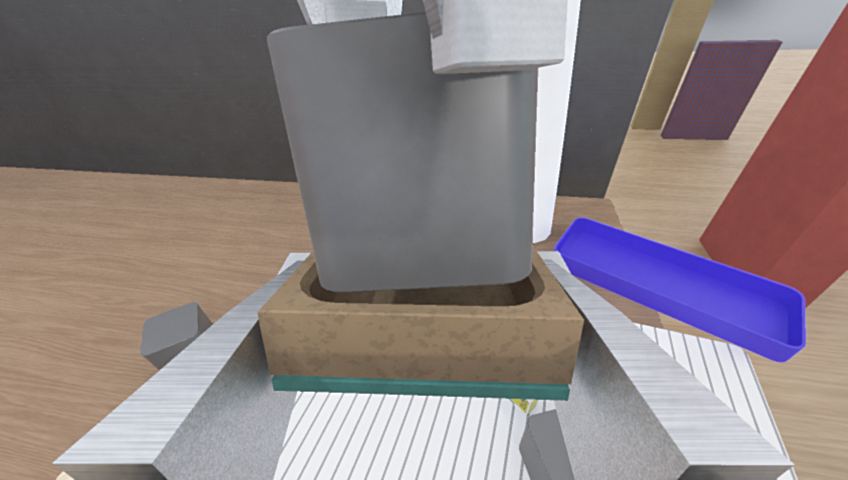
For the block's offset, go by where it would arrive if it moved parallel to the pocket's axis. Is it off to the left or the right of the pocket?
right
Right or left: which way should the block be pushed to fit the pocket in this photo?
It should be pushed to the left.
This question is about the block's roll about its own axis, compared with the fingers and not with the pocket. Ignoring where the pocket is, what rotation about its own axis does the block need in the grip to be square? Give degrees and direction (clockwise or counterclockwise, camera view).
28° counterclockwise
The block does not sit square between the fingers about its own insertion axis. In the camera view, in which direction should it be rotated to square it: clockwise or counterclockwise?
Counterclockwise
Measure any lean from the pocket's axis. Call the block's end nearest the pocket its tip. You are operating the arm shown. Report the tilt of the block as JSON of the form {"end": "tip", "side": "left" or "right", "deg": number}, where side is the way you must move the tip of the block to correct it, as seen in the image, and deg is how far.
{"end": "tip", "side": "left", "deg": 5}
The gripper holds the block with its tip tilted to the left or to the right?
The tip is tilted to the right.
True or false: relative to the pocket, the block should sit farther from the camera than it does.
True
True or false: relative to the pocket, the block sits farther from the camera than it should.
False
